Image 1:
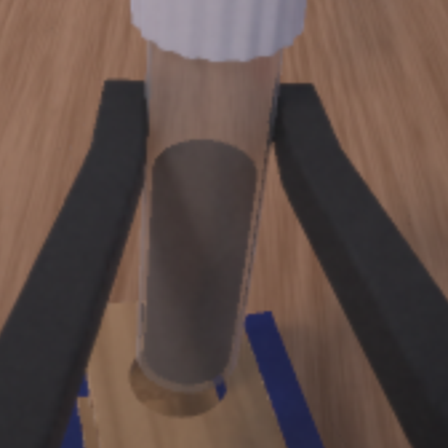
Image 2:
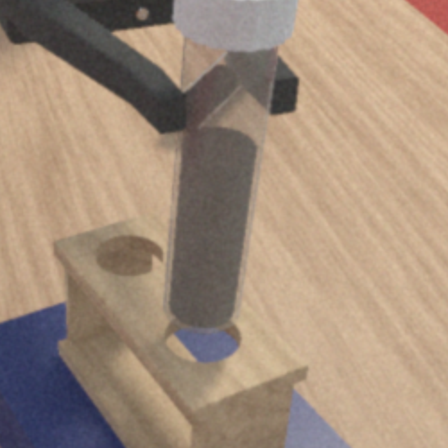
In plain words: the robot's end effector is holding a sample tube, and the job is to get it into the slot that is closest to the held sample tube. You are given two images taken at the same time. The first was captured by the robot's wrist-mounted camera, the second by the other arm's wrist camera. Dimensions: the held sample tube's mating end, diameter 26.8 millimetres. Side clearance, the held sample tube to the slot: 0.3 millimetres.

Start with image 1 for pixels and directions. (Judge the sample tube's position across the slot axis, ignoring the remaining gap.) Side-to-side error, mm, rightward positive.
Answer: 1 mm

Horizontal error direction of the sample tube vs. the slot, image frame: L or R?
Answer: R

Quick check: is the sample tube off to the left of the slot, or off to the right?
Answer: It's off to the right.

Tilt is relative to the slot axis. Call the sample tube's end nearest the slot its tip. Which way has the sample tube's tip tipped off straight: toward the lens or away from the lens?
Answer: Toward the lens, by 2.3°.

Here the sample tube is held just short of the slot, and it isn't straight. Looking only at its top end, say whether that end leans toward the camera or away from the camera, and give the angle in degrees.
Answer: Away from the camera, 2.3°
